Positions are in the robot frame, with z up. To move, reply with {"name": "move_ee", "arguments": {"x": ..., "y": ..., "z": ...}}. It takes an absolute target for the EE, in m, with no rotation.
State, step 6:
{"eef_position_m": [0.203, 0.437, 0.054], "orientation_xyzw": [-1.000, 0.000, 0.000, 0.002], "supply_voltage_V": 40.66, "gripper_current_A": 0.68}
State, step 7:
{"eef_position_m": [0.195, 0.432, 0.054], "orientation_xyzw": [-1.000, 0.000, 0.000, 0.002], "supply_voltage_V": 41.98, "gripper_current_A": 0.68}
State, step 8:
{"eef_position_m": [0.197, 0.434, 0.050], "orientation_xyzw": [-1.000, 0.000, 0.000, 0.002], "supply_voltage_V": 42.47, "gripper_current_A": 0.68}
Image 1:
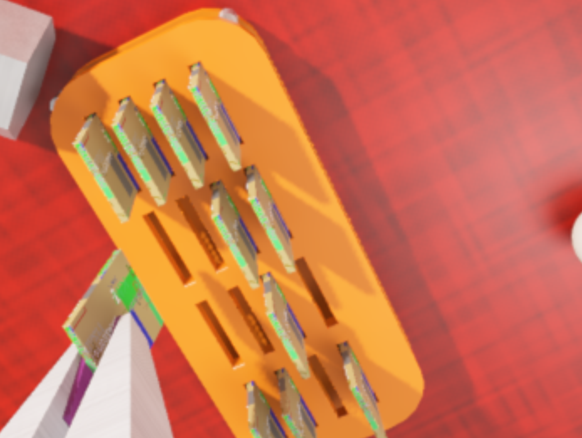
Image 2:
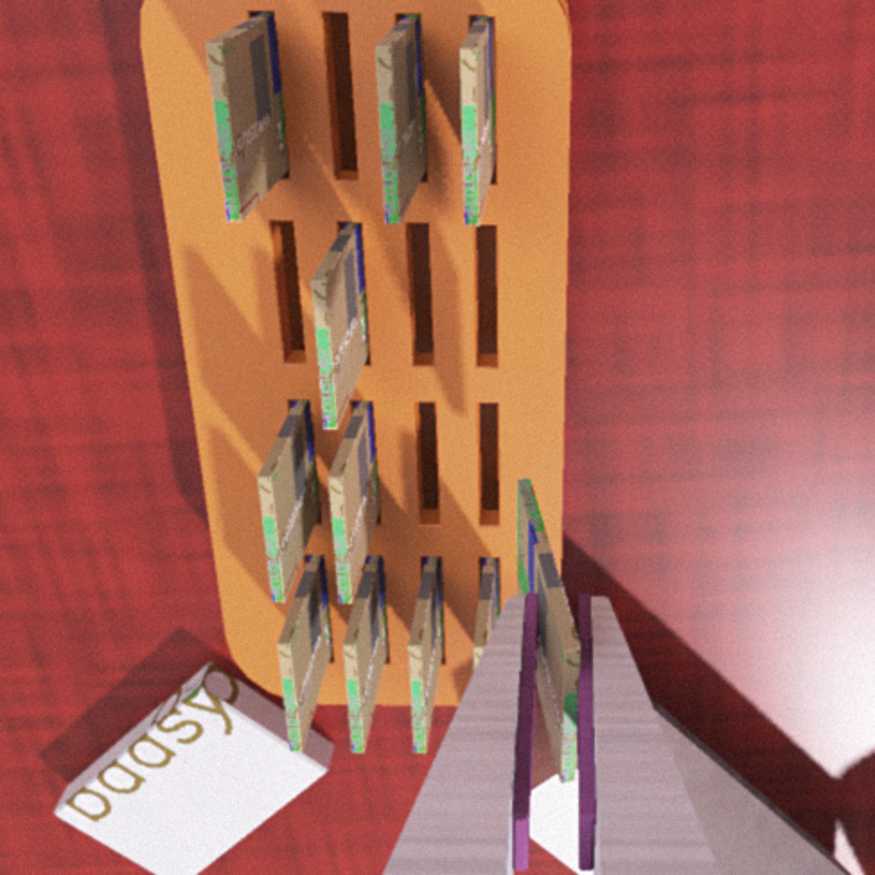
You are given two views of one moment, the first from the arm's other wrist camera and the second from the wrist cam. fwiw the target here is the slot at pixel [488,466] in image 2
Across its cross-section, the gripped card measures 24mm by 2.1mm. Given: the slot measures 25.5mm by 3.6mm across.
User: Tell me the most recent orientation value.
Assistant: [-1.000, 0.000, 0.000, 0.002]

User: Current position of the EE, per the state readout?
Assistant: [0.197, 0.434, 0.050]

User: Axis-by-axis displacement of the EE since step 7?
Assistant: [0.002, 0.002, -0.004]

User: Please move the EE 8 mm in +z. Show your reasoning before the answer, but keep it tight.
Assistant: Now at [0.197, 0.434, 0.050]
Move by [0.000, 0.000, 0.008]
x: 0.197 + 0.000 = 0.197
y: 0.434 + 0.000 = 0.434
z: 0.050 + 0.008 = 0.058
So: {"name": "move_ee", "arguments": {"x": 0.197, "y": 0.434, "z": 0.058}}
